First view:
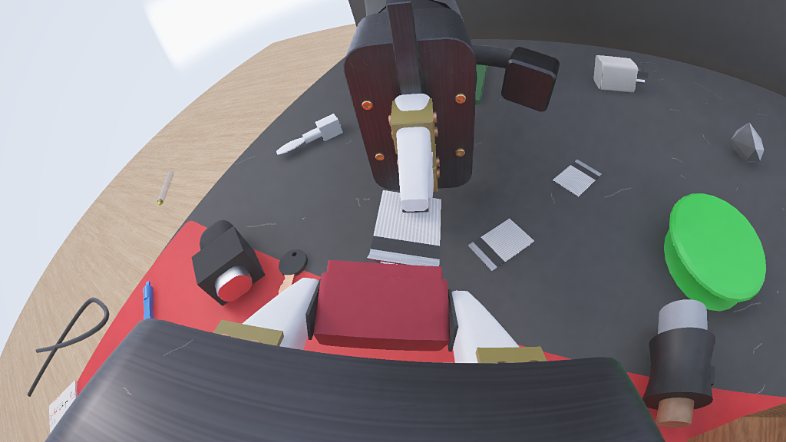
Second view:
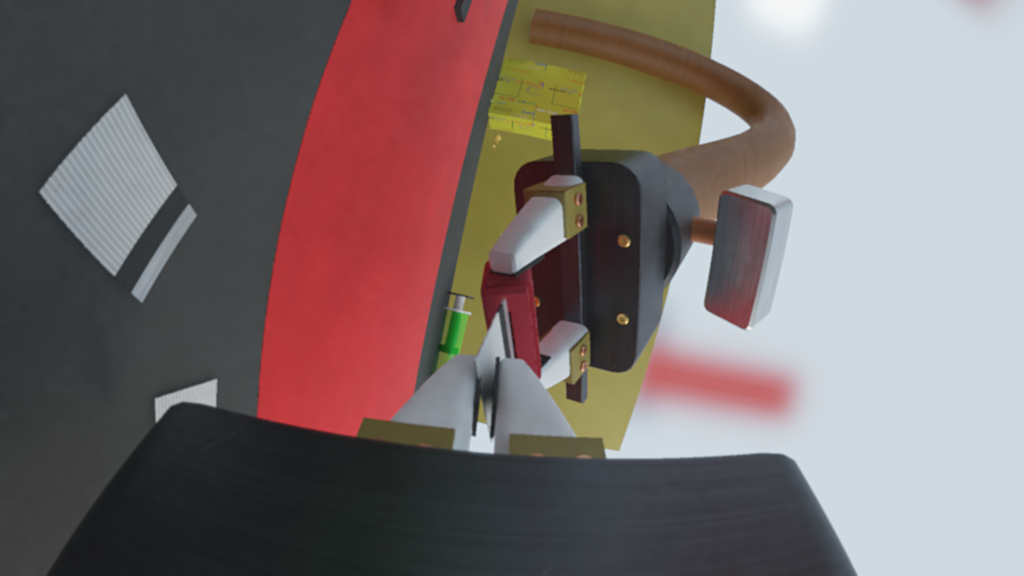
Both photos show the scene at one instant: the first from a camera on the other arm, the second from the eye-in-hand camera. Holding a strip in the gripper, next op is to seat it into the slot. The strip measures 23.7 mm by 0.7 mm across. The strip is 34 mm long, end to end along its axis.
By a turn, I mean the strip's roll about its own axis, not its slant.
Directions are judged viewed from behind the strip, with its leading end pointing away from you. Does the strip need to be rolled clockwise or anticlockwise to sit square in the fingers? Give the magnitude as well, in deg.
Clockwise, 13 deg

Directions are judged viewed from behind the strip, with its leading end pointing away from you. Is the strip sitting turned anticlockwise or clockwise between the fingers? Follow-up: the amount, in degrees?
Anticlockwise, 13 deg

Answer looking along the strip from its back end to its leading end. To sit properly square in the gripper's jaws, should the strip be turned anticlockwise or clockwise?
Clockwise

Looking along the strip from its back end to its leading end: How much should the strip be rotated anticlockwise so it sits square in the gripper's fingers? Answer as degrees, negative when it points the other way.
-13
